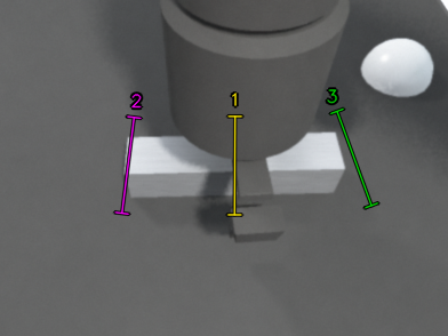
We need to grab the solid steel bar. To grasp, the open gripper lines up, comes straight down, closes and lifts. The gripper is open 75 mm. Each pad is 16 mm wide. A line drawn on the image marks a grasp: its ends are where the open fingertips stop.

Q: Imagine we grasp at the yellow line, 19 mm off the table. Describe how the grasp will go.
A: It's held firmly, and lifts cleanly.
